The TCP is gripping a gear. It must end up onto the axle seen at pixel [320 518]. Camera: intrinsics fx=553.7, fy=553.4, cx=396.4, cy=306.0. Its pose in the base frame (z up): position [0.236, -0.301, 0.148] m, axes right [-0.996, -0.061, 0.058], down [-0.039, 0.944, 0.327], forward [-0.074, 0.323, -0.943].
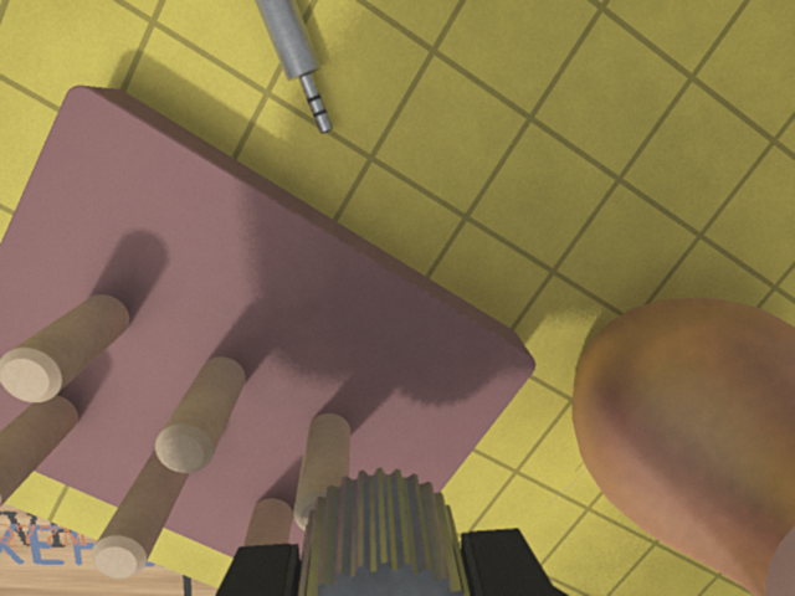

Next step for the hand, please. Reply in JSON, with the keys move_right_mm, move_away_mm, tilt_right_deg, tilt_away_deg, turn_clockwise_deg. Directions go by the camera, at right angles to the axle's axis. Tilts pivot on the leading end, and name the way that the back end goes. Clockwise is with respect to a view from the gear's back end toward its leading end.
{"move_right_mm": -12.2, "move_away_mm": 3.5, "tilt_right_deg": 0, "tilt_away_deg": 0, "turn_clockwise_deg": 0}
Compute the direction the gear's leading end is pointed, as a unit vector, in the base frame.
[0.00, 0.00, -1.00]
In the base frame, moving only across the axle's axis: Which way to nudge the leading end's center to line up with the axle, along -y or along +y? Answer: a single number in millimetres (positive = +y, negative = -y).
+4
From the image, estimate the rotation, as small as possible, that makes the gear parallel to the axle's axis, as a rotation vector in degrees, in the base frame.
[0, 0, 0]
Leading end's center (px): (380, 530)
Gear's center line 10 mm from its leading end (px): (382, 570)
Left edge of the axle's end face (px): (300, 518)
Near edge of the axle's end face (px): (320, 502)
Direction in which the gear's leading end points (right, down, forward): [-0.06, -0.33, 0.94]
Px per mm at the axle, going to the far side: 4.0
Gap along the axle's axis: 8 mm
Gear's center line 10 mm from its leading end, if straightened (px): (382, 570)
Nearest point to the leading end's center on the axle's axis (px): (317, 545)
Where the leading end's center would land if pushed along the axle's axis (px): (379, 505)
